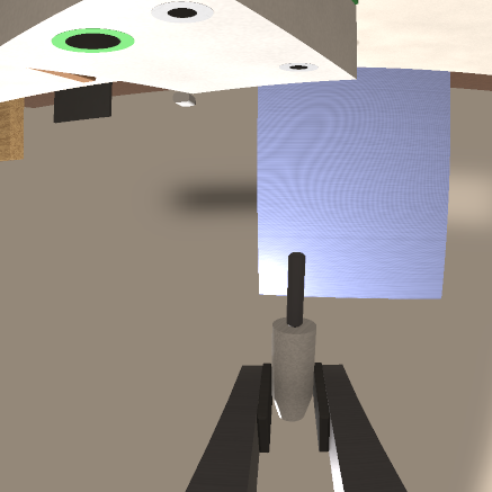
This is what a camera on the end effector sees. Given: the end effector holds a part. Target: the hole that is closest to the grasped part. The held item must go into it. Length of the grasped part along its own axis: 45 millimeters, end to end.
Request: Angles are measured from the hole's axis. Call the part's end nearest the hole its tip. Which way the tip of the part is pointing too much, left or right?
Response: It points too much to the right.
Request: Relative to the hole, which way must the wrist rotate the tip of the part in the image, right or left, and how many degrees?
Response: Left, 2 degrees
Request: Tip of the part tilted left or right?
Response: Right
